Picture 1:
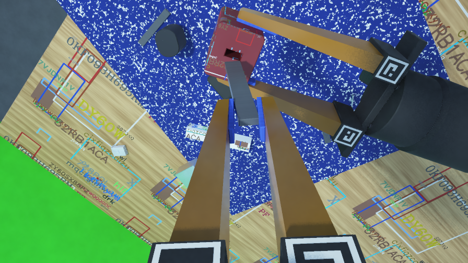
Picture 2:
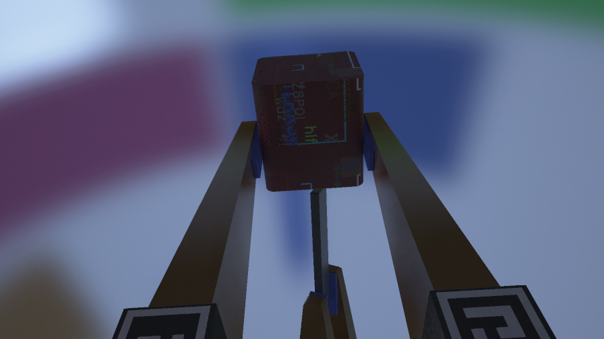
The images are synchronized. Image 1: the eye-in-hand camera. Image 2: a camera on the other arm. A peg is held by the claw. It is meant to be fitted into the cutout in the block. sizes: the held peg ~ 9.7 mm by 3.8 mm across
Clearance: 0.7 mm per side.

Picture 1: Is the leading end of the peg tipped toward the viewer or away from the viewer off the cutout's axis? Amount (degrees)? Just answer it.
Toward, 1°
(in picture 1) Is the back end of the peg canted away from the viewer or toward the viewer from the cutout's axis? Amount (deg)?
Away, 1°
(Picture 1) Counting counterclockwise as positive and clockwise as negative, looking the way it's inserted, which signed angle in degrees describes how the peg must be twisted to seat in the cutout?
-21°
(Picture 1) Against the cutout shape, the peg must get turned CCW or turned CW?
CW
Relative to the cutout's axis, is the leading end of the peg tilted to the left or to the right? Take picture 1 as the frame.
Left
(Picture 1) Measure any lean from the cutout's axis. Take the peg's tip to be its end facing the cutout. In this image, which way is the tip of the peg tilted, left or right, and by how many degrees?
Left, 7 degrees
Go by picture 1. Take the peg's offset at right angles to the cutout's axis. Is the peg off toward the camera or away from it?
away
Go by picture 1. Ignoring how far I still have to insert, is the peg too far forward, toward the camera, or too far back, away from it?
It's too far back.
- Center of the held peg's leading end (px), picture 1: (232,63)
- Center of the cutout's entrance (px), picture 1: (233,55)
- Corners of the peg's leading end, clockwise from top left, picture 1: (224,61), (239,60), (239,66), (224,67)
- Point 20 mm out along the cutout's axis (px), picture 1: (233,67)
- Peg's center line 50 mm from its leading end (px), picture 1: (243,103)
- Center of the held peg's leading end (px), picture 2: (318,187)
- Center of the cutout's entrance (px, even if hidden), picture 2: (311,168)
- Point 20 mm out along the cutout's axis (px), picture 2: (314,207)
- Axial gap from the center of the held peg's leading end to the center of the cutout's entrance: 10 mm
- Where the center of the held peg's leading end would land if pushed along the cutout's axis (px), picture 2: (317,167)
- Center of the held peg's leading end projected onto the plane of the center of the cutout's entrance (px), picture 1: (232,58)
